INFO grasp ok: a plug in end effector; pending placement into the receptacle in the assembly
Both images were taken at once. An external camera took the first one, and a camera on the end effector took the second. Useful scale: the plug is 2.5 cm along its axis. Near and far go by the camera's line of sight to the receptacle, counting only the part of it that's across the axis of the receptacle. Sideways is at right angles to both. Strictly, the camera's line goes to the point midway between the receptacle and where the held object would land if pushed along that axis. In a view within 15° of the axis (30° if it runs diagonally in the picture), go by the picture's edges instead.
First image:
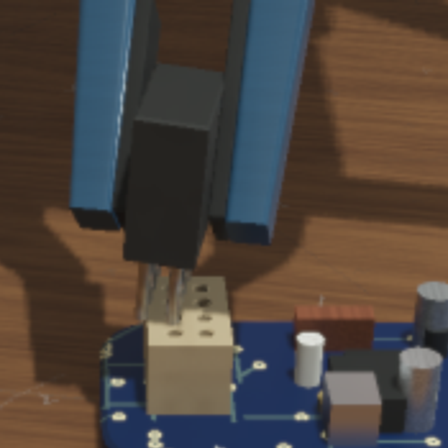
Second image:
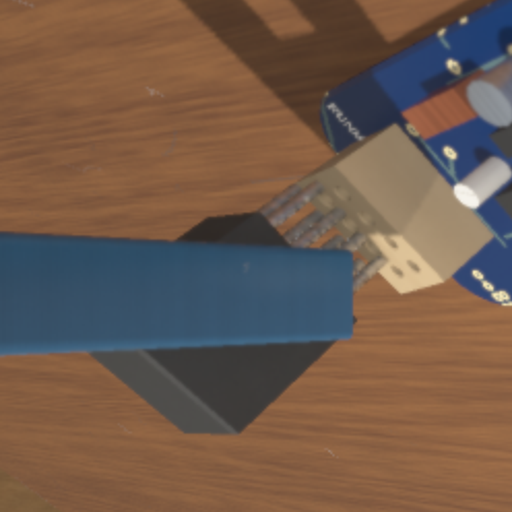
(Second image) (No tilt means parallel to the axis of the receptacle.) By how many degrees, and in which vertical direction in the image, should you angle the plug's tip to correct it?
2° down
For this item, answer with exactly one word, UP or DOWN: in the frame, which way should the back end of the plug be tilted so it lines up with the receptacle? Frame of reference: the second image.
UP
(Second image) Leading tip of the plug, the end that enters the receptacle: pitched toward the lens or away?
Away
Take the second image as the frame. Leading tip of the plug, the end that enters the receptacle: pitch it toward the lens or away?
Toward the lens
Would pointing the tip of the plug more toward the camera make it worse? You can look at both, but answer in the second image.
No
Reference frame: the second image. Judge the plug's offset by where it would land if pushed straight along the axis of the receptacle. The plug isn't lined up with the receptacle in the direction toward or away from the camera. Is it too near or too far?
Too far
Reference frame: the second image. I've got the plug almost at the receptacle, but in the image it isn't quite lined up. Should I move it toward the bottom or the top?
bottom
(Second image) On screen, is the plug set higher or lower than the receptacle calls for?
higher
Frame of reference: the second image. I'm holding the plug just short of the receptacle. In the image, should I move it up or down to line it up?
down
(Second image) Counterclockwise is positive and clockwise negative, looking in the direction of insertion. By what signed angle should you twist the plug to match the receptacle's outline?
+11°
